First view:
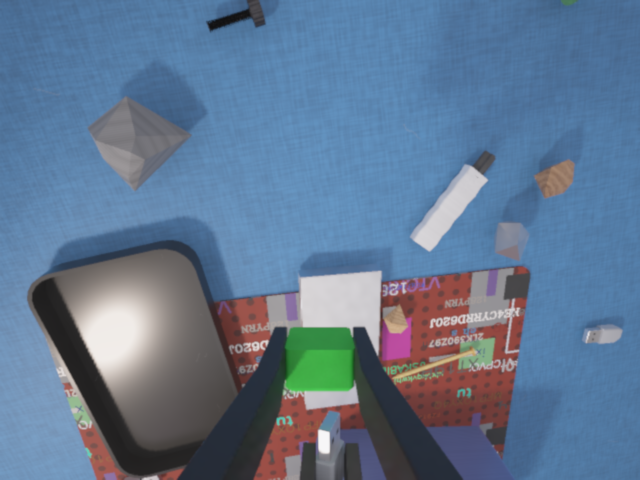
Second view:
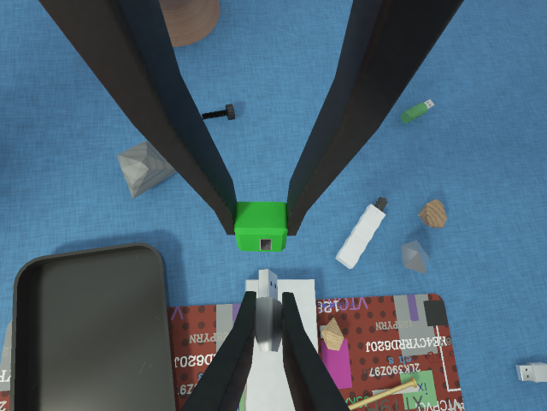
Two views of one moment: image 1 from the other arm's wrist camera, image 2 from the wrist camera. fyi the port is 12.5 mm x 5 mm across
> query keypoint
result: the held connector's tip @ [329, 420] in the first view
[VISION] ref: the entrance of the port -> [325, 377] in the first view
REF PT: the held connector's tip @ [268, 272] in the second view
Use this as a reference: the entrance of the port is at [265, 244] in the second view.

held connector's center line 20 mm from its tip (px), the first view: [330, 468]
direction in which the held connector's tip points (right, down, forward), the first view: [-0.02, -0.99, -0.15]
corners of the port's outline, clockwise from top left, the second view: [260, 239], [271, 239], [270, 249], [260, 249]
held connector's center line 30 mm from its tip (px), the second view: [269, 346]
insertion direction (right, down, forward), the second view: [0.00, -0.86, 0.51]
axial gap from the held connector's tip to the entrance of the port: 15.0 mm
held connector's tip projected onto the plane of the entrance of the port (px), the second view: [268, 241]
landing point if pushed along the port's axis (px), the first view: [329, 381]
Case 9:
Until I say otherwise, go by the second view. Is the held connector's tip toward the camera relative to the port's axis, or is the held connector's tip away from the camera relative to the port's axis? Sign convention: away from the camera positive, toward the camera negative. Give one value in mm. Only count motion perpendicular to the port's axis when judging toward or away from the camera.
-3.6
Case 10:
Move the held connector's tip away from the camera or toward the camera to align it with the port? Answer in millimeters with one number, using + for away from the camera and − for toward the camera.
3.6
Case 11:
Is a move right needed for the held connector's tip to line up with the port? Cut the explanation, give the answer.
no
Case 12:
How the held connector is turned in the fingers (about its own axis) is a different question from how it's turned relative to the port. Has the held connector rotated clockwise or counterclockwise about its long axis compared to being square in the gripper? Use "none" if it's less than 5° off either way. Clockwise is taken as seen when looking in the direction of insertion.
counterclockwise
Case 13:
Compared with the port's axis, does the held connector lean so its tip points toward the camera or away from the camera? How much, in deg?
toward, 4°
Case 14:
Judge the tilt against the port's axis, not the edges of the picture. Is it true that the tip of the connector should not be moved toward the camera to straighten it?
Yes
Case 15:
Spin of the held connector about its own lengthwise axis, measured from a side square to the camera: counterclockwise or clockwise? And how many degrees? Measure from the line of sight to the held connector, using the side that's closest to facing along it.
counterclockwise, 20°
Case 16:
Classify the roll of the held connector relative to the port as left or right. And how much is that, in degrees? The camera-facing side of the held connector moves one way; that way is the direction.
left, 21°
